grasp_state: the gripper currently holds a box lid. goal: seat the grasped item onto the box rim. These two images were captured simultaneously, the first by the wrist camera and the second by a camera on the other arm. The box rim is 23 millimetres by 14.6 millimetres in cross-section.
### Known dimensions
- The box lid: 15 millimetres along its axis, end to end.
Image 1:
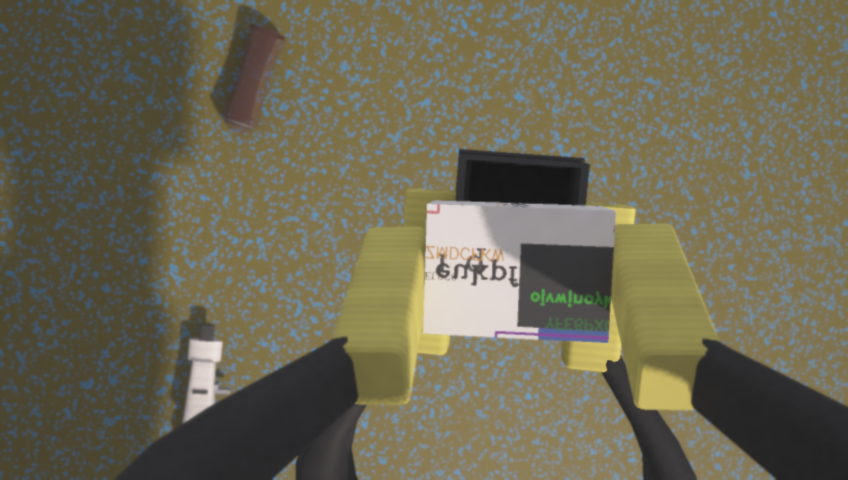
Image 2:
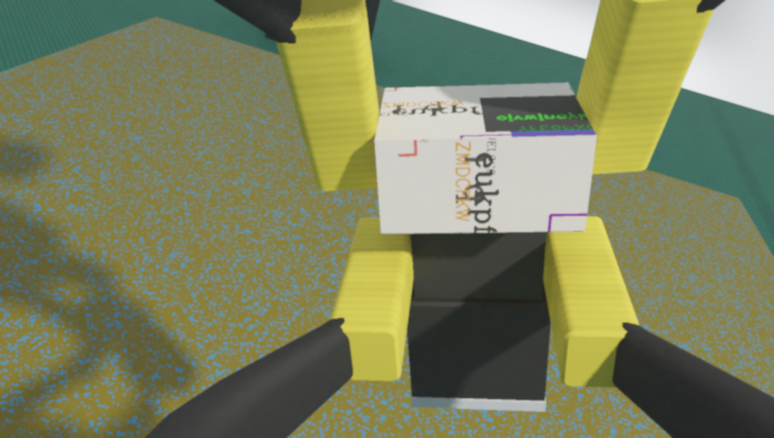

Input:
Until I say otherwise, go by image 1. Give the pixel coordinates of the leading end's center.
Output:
(514, 261)
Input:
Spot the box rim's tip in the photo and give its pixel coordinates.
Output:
(520, 199)
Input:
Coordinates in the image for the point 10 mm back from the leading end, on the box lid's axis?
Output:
(516, 269)
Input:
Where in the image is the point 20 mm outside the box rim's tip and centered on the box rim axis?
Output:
(523, 204)
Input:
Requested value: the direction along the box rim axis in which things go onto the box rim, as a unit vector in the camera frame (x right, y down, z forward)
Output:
[0.11, -0.09, 0.99]
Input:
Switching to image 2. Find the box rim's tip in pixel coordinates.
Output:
(477, 170)
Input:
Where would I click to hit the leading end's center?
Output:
(477, 198)
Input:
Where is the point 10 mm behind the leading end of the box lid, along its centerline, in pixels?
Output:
(478, 141)
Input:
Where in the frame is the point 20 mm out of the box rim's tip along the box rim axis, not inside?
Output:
(477, 56)
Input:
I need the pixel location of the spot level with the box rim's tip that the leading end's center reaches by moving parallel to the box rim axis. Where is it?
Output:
(477, 201)
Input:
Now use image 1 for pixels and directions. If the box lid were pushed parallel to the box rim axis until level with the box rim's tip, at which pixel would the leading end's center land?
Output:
(514, 261)
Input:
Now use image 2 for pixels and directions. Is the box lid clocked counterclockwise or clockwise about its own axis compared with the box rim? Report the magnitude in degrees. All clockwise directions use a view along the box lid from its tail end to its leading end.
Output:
3 degrees counterclockwise
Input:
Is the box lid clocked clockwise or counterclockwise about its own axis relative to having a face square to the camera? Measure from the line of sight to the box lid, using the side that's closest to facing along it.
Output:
Counterclockwise
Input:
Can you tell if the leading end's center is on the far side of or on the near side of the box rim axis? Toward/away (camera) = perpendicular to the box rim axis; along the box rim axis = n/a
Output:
Near side
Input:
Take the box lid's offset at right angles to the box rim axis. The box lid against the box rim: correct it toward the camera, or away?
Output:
away
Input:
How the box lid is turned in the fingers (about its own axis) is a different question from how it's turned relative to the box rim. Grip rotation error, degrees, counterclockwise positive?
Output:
-3°
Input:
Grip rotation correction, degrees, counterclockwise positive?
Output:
+3°
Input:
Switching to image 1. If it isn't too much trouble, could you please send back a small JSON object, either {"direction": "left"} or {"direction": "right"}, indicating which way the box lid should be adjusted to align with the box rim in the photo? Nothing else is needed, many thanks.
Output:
{"direction": "right"}
